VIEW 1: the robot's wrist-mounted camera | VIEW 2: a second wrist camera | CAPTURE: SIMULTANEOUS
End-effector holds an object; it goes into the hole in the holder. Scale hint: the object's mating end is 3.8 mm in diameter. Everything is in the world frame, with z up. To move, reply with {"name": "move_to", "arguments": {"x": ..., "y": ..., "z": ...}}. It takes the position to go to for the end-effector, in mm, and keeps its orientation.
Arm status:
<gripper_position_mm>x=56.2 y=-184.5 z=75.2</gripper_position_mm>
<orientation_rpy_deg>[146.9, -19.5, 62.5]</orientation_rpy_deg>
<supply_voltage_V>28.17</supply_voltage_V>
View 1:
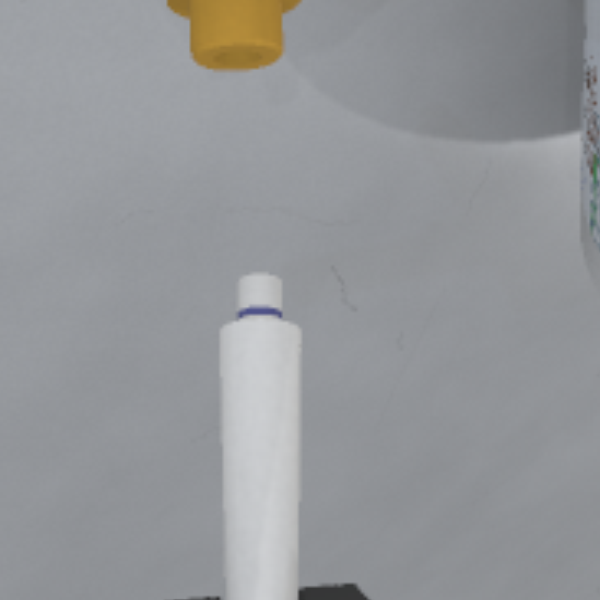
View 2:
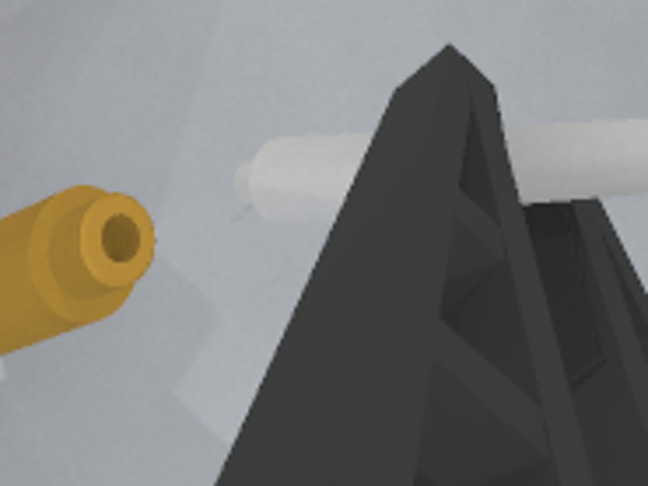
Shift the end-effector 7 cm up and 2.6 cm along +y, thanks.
{"name": "move_to", "arguments": {"x": 56.2, "y": -158.5, "z": 145.2}}
